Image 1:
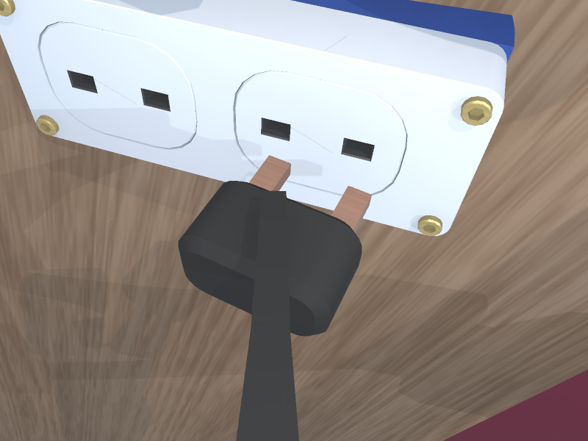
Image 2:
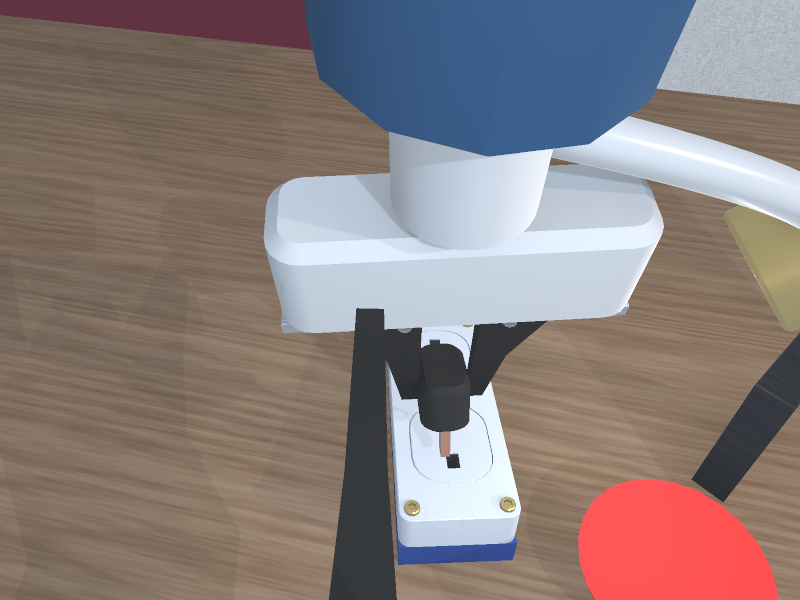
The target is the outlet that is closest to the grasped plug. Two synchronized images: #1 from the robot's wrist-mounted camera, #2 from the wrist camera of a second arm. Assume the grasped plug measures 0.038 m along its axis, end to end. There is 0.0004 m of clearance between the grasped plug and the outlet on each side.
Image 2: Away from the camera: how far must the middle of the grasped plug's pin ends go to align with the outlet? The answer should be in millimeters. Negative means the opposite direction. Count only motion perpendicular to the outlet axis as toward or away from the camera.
4.5
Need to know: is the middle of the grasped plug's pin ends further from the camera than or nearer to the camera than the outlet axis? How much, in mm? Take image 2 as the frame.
nearer, 4.5 mm
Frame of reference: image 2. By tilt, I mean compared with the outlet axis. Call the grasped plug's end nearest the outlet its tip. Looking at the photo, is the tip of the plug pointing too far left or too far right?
It's pointing too far right.
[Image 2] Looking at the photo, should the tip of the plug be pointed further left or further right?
It should be pointed further left.
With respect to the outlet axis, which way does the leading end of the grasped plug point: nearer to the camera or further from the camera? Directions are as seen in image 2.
nearer
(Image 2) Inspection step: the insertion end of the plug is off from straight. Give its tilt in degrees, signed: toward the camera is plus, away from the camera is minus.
8.5°
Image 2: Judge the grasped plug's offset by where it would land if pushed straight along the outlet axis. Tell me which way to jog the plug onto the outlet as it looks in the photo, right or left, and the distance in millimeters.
Right, 4.0 millimeters
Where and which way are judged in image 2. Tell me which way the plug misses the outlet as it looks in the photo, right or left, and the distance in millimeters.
Left, 4.0 millimeters
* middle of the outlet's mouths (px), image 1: [316, 139]
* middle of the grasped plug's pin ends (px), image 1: [319, 178]
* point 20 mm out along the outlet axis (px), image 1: [293, 193]
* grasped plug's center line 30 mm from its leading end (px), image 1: [263, 267]
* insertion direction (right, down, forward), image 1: [0.29, -0.72, 0.63]
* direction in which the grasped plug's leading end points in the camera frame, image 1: [0.44, -0.70, 0.57]
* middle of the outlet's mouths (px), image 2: [449, 441]
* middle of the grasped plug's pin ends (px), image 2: [441, 435]
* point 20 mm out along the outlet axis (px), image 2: [453, 411]
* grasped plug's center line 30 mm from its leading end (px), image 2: [441, 380]
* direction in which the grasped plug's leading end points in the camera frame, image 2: [0.03, 0.87, 0.49]
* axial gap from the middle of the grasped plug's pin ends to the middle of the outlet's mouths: 8.7 mm
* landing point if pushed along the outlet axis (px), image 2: [440, 448]
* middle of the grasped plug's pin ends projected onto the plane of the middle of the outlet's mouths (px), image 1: [327, 156]
